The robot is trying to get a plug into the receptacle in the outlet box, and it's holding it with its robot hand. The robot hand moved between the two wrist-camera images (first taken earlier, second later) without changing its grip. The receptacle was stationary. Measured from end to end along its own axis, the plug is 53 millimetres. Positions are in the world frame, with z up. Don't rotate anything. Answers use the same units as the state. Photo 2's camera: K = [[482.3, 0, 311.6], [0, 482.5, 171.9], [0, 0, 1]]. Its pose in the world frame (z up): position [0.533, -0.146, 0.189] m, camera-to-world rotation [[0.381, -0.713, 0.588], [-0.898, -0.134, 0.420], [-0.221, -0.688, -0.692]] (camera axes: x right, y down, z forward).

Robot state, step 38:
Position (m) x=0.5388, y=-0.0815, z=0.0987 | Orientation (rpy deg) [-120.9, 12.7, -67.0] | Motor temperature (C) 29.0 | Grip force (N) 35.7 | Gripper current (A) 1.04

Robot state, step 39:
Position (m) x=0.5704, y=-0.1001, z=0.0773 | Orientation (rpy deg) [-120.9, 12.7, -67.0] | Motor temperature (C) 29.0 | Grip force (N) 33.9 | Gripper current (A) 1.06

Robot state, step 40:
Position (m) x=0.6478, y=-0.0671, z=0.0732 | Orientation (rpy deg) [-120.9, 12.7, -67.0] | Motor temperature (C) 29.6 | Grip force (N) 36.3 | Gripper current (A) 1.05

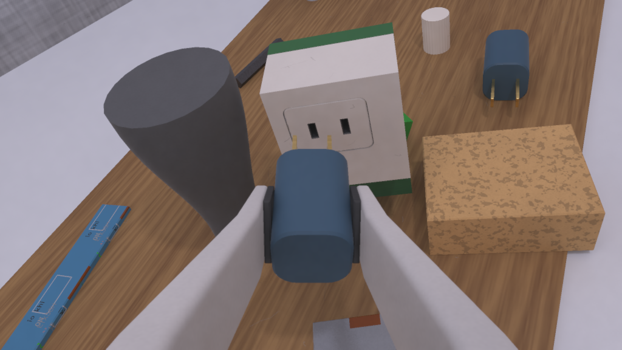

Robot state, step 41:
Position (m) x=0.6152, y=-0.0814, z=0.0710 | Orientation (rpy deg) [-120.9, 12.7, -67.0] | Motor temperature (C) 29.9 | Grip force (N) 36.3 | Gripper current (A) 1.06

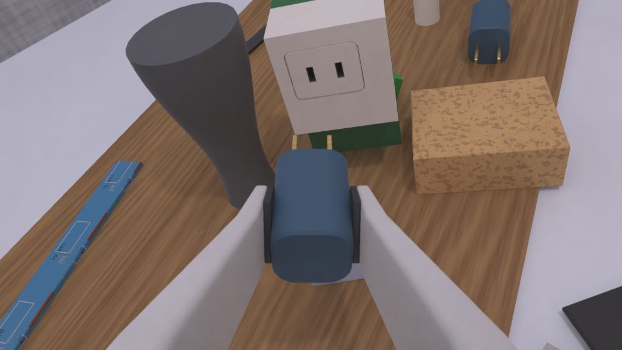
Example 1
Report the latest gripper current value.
1.06 A
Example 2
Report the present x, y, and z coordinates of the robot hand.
x=0.6152, y=-0.0814, z=0.0710
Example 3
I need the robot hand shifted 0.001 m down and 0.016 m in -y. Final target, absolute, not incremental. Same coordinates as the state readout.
x=0.6152, y=-0.0974, z=0.0700
